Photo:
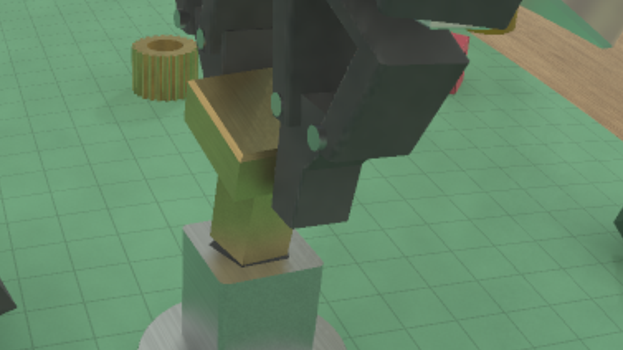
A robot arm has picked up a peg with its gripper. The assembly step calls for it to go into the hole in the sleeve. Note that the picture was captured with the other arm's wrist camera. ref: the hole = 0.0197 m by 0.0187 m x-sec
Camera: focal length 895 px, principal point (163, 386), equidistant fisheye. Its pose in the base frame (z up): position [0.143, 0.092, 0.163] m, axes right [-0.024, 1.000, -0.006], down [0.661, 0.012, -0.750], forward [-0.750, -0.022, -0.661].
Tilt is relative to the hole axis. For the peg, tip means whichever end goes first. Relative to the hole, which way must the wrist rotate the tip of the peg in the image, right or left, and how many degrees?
Right, 5 degrees
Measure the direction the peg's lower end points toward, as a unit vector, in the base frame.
[-0.24, -0.06, -0.97]
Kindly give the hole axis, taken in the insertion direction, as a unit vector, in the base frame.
[0.00, 0.00, -1.00]
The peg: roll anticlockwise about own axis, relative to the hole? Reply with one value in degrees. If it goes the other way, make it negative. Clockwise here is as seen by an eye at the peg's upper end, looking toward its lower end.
2
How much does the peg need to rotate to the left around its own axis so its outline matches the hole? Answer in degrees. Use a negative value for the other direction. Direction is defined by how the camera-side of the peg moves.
2
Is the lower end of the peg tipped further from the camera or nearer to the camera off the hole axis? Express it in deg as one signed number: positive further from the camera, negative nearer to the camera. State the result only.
14
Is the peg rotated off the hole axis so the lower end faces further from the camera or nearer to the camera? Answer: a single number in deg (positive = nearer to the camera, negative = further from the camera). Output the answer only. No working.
-14
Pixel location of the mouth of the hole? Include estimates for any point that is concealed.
(251, 244)
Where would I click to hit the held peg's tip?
(251, 236)
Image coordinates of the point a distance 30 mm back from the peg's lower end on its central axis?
(268, 139)
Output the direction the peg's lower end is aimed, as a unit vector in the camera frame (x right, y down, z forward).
[-0.05, 0.57, 0.82]
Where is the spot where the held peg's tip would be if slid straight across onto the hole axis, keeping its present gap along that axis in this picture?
(252, 236)
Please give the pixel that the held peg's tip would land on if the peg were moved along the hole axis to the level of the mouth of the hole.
(250, 244)
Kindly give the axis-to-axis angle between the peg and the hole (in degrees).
14°
